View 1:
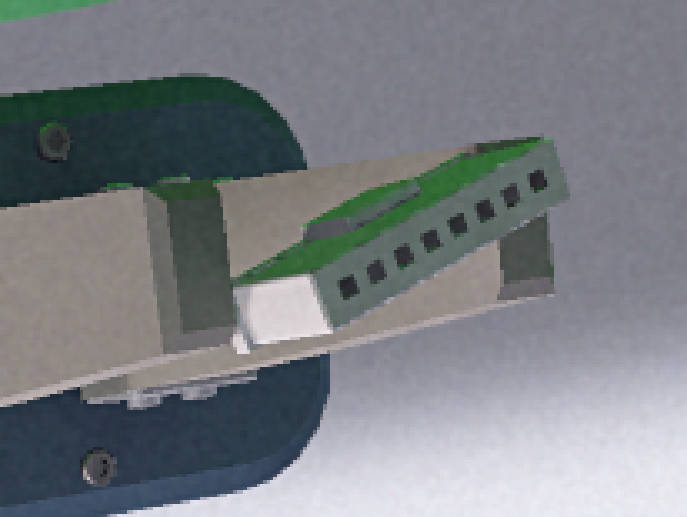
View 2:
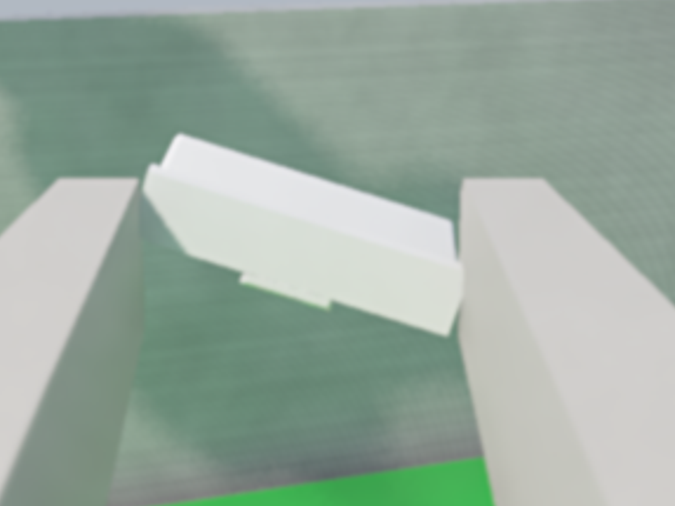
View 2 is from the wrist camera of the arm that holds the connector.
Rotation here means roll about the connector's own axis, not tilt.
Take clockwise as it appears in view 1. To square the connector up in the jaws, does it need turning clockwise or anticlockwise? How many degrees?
Clockwise, 18°

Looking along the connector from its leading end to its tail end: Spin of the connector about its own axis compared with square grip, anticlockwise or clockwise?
Anticlockwise

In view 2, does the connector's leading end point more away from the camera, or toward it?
Away
